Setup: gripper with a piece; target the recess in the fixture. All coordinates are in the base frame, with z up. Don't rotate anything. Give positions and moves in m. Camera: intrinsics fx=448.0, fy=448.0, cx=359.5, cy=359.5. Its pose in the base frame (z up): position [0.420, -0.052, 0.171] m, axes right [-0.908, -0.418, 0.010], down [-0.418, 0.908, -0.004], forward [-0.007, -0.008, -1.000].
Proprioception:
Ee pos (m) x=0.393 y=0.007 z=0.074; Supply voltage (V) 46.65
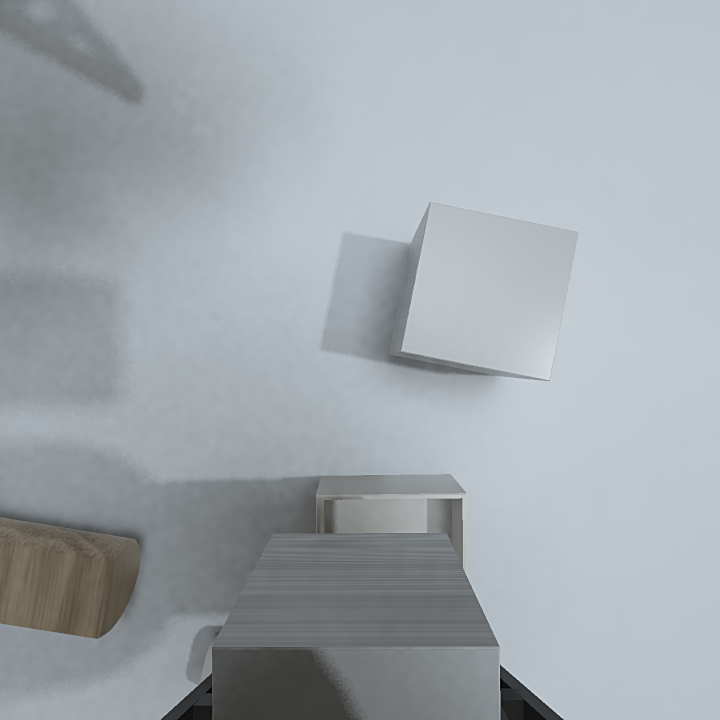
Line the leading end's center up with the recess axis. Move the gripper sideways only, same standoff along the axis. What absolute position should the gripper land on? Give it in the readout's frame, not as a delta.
x=0.382 y=0.006 z=0.074

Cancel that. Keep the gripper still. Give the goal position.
x=0.393 y=0.007 z=0.074

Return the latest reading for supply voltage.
46.65 V
